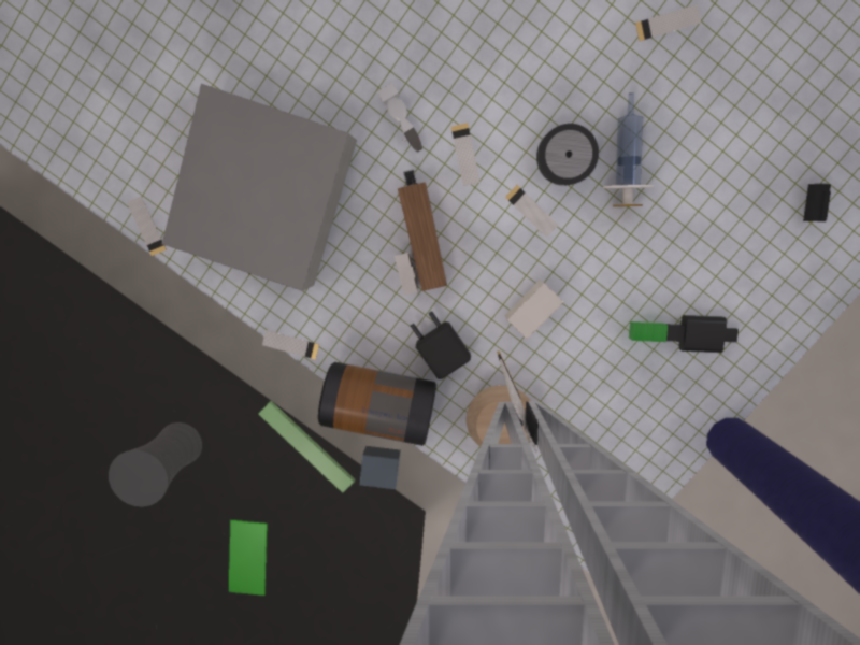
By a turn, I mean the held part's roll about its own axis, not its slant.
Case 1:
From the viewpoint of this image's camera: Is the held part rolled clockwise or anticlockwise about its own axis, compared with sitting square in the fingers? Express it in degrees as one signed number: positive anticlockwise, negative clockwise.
26

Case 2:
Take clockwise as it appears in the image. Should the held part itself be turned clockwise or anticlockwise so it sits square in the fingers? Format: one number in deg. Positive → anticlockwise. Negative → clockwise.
-26

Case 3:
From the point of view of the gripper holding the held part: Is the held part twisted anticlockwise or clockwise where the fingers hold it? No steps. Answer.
anticlockwise

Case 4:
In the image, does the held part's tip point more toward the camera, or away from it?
away
